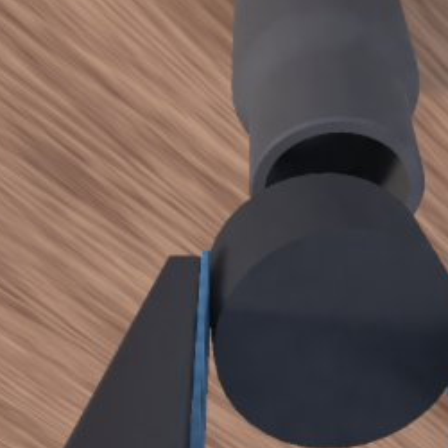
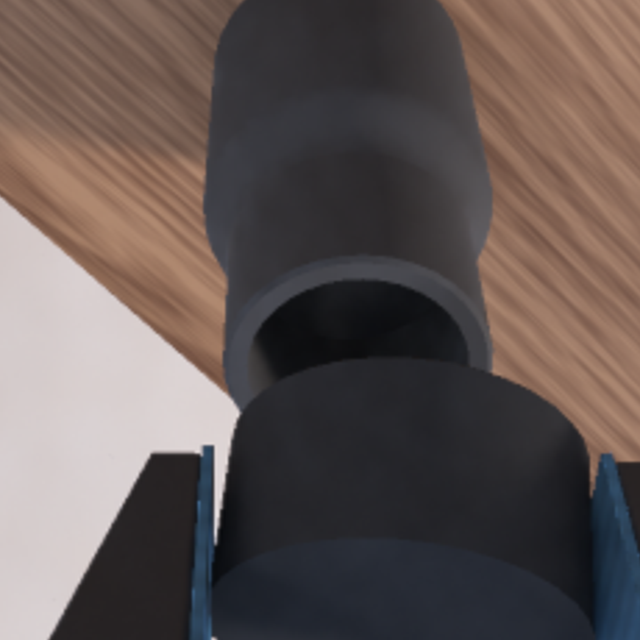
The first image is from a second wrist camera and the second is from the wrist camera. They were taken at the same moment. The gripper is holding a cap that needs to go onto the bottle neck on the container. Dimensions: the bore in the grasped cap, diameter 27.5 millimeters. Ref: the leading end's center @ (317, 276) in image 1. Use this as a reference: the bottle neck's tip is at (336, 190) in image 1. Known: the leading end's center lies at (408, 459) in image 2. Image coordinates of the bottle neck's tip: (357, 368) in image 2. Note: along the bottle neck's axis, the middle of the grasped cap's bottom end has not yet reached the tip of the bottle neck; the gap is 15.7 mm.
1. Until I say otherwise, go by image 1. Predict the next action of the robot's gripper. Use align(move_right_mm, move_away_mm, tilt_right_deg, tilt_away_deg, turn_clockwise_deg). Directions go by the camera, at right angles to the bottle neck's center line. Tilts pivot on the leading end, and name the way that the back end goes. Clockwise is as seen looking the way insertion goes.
align(4.0, -2.1, -8, 14, 0)
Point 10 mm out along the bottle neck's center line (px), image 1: (341, 234)
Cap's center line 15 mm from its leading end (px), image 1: (338, 335)
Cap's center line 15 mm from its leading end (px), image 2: (398, 614)
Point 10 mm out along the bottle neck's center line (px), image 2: (362, 437)
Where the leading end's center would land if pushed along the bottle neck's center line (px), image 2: (396, 348)
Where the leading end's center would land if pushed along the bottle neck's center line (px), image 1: (311, 203)
